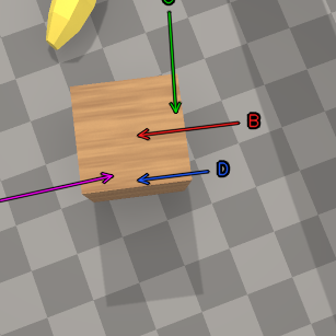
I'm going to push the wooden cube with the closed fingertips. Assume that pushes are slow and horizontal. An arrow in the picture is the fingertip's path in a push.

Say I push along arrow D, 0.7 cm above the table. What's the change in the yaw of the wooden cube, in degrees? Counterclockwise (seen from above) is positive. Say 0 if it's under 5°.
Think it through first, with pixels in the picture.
The push goes from (207, 171) to (139, 180).
In the picture, it goes mostly left.
The center of mass is at (132, 143). Projected to the push's height, it's at (133, 150).
The push's line passes below the center of mass.
Pushing left, below the center of mass, turns it clockwise.
Answer: -19
